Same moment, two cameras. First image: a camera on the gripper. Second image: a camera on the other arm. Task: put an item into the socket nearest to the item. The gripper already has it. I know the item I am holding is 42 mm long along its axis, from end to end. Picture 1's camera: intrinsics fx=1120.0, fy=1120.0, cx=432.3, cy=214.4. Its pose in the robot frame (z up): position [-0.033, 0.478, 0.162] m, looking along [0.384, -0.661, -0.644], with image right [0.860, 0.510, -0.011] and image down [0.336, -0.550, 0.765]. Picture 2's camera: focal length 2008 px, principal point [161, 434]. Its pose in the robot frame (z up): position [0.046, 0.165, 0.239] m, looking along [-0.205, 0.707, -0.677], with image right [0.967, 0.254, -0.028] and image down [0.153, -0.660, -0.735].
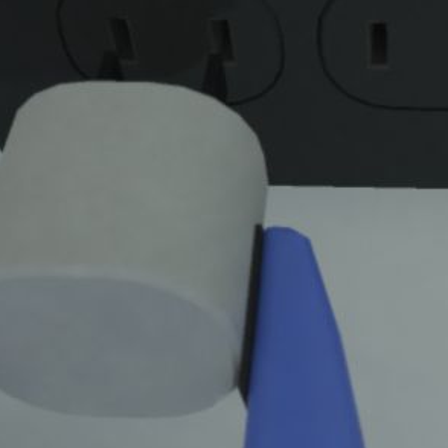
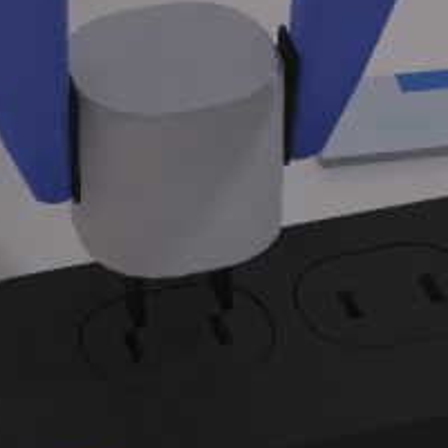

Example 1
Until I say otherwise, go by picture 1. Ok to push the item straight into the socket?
Yes. It's lined up and straight, so slide it straight in.
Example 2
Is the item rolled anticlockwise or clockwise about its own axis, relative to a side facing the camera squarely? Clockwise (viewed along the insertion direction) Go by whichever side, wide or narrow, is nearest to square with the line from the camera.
anticlockwise
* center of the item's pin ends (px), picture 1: [167, 69]
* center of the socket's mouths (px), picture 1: [172, 42]
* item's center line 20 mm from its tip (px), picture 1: [137, 191]
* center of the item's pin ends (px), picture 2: [178, 307]
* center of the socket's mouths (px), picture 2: [177, 335]
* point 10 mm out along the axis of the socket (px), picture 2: [175, 280]
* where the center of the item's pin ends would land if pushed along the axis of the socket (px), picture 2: [179, 334]
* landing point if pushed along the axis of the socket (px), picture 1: [174, 42]
